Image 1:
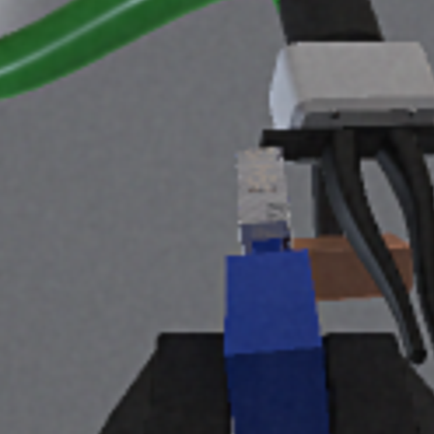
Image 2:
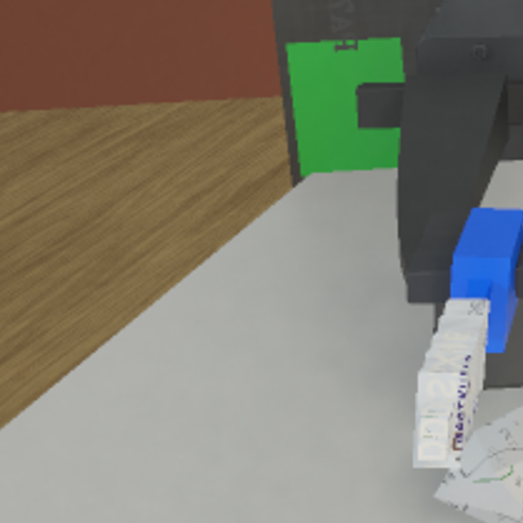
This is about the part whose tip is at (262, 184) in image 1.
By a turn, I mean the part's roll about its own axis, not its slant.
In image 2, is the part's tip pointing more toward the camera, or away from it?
toward
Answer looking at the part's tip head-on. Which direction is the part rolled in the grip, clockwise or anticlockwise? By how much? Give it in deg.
5.5 degrees clockwise
